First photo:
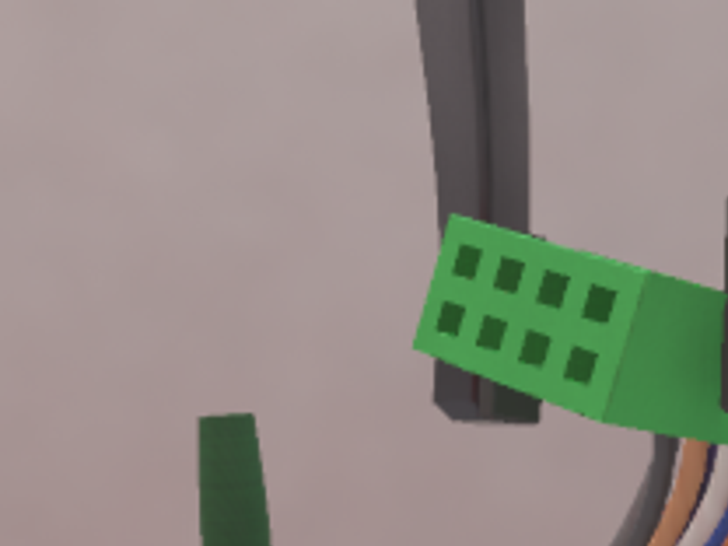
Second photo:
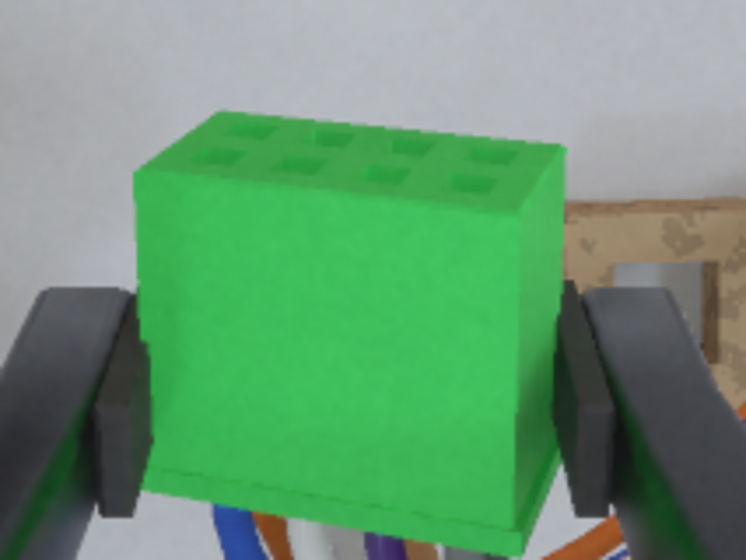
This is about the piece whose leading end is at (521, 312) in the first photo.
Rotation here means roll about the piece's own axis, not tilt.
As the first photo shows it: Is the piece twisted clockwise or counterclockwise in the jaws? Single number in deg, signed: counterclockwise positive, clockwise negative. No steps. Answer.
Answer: -18
